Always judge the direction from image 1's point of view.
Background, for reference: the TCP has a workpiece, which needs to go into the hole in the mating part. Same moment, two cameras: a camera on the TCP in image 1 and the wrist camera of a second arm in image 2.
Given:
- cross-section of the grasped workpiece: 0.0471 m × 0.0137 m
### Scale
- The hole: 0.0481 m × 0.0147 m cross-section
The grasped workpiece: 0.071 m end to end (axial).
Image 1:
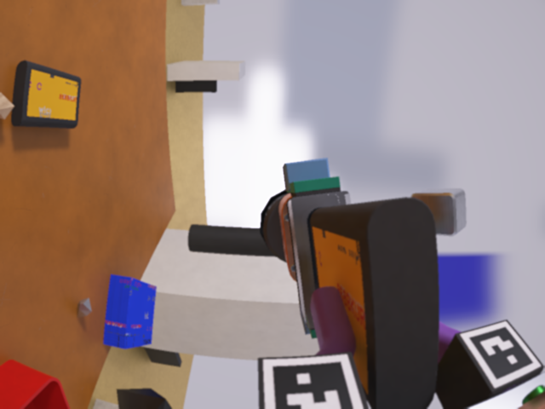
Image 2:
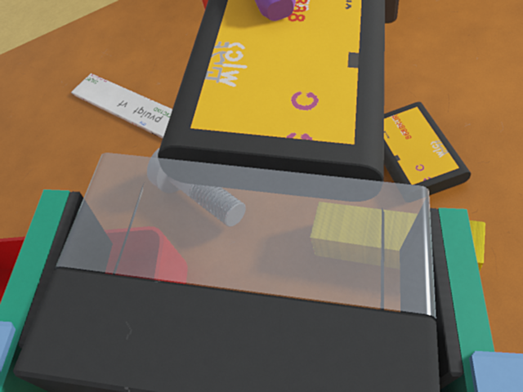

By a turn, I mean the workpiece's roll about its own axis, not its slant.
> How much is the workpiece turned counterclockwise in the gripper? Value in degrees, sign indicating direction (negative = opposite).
7
